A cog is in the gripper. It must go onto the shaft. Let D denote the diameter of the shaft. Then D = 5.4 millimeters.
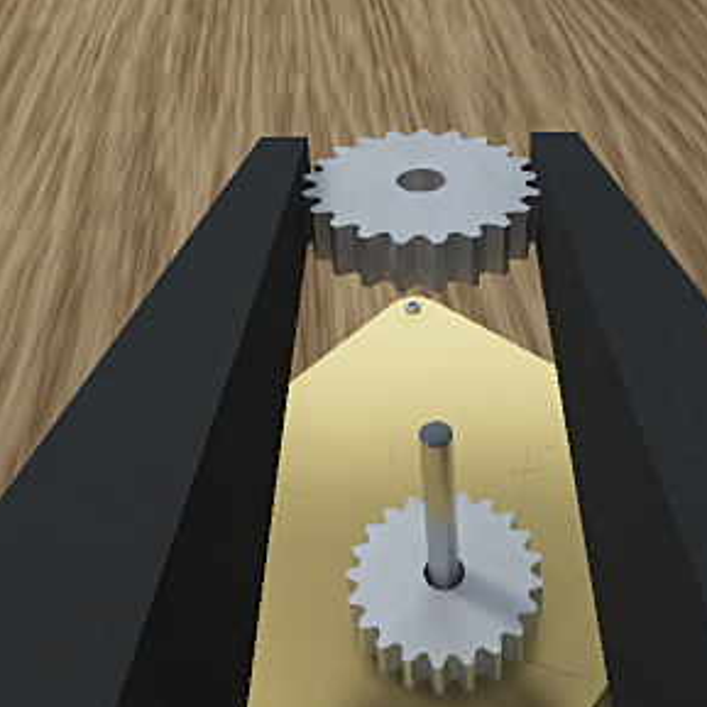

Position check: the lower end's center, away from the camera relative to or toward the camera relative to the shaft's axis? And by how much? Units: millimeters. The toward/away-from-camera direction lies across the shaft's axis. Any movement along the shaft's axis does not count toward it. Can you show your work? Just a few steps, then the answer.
Lower end at (422, 226), shaft at (435, 431)
Gap along the axis ≈ 28.9 mm
Pushed straight on, it lands at (431, 366)
Its miss has a component of 65.4 px away from the camera
Scale that way ≈ 4.64 px/mm
Offset = 65.4 / 4.64 = 14.1 mm
Answer: away, 14.1 mm

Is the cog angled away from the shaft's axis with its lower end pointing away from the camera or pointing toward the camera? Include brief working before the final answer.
Lower end at (422, 226)
10 mm back along its center line: (421, 167)
If it were straight, that would be at (418, 170)
The difference has a component of 3.4 px away from the camera
At about 3.79 px/mm, that's 3.4 / 3.79 = 0.9 mm
Its rear end leans asin(0.9 / 10) = 5° that way, so its lower end points toward the camera
Answer: toward

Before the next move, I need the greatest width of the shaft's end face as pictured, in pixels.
28 px

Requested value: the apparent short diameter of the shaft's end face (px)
22 px

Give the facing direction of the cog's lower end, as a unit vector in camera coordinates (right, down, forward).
[0.01, 0.87, 0.49]

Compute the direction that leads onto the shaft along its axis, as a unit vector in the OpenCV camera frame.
[0.05, 0.82, 0.56]

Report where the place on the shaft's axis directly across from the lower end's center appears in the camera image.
(426, 287)
